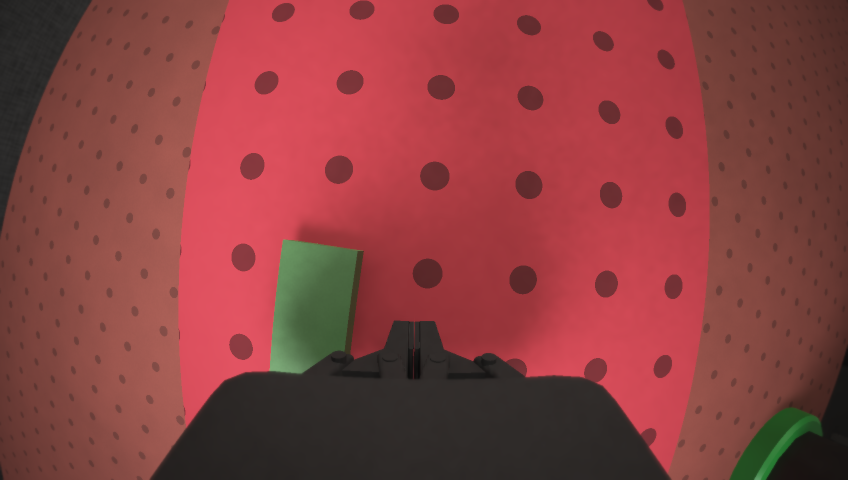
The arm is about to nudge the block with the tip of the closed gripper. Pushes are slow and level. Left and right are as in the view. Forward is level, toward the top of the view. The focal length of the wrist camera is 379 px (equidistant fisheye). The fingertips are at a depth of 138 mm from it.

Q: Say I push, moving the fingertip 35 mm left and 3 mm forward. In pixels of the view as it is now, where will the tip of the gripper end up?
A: (323, 328)

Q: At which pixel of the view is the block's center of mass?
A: (316, 312)

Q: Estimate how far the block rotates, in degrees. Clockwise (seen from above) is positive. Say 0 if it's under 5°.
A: 15
